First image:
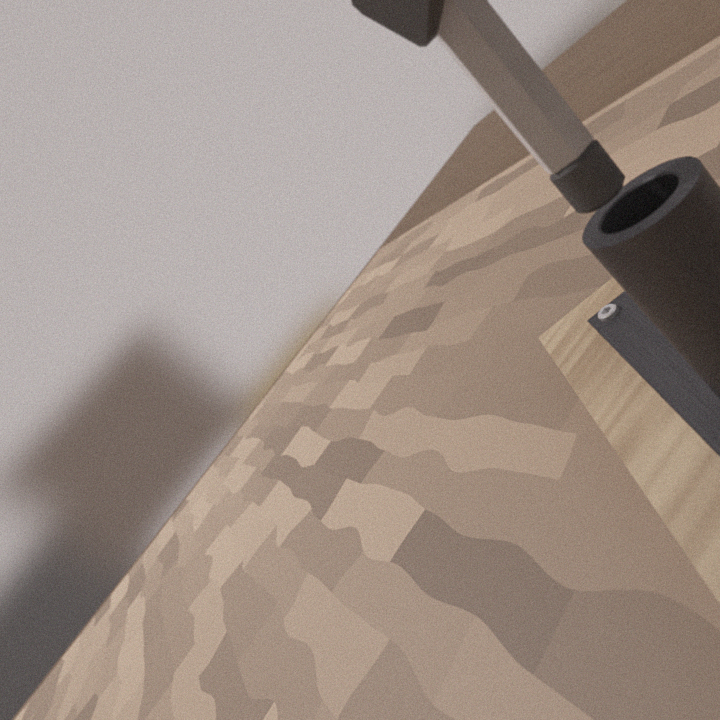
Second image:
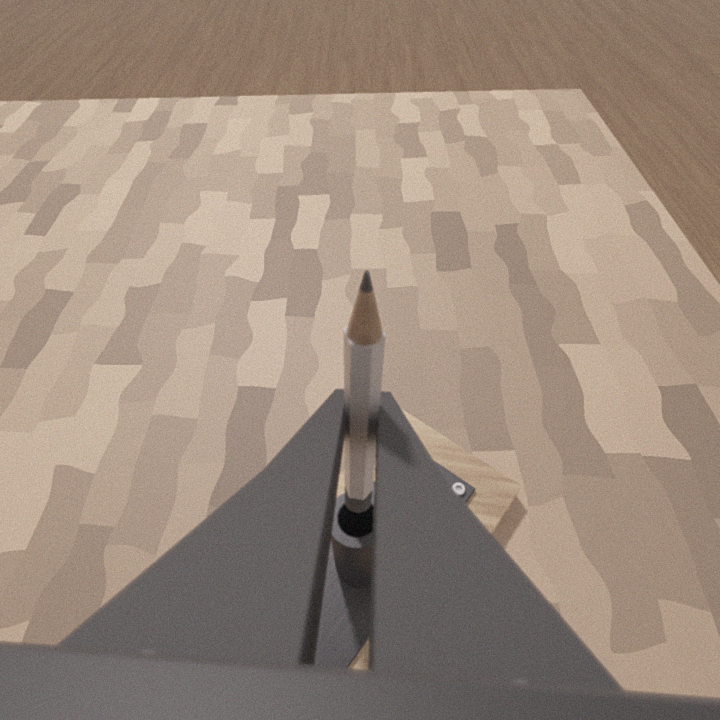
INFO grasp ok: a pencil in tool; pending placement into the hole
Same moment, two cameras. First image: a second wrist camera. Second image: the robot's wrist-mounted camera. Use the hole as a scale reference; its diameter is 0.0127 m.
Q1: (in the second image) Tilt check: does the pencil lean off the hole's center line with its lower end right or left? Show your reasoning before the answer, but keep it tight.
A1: Lower end at [358, 500]
50 mm back along its center line: [361, 411]
If it were straight, that would be at [353, 413]
The difference has a component of 7.9 px right
At about 4.05 px/mm, that's 7.9 / 4.05 = 2.0 mm
Its tail end leans asin(2.0 / 50) = 2° that way, so its lower end points left
So: left

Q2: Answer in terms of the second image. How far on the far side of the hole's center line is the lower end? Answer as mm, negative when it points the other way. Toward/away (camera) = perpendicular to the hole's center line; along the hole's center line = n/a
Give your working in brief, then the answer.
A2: The second image: lower end at [358, 500], hole at [357, 517]
The first image: lower end at [603, 198], hole at [636, 203]
Let g be the gap along the axis, d the offset away from the second image's camera, and s the offset to the right in the second image
s ≈ 0.5 mm
In the second image it looks 5.1 mm out along the axis: 0.38 g + 0.92 d = 5.1
In the first image it looks 4.0 mm out along the axis: 0.92 g + 0.23 d + 0.33 s = 4.0
Solving: g = 3.1 mm, d = 4.3 mm
So: +4.3

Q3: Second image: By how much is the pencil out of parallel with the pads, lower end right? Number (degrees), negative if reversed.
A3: 0

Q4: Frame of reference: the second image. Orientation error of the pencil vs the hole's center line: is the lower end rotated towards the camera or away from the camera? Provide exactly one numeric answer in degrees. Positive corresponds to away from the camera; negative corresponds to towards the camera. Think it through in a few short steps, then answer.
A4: Lower end at [358, 500]
50 mm back along its center line: [361, 411]
If it were straight, that would be at [353, 413]
The difference has a component of 1.8 px away from the camera
At about 3.37 px/mm, that's 1.8 / 3.37 = 0.5 mm
Its tail end leans asin(0.5 / 50) = 1° that way, so its lower end points towards the camera
So: -1
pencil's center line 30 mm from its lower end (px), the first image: [487, 53]
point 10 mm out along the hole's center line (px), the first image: [599, 157]
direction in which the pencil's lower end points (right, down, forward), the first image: [0.71, 0.66, 0.24]
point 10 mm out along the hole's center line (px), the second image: [356, 504]
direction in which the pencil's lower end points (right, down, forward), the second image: [-0.02, 0.66, 0.75]
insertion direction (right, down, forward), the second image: [0.02, 0.65, 0.76]
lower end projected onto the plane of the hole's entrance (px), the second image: [358, 504]
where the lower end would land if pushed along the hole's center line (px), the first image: [614, 211]

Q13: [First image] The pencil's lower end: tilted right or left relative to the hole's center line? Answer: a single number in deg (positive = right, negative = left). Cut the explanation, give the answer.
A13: -1

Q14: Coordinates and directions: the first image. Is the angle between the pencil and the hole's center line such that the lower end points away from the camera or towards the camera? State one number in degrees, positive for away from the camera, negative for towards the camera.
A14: -2
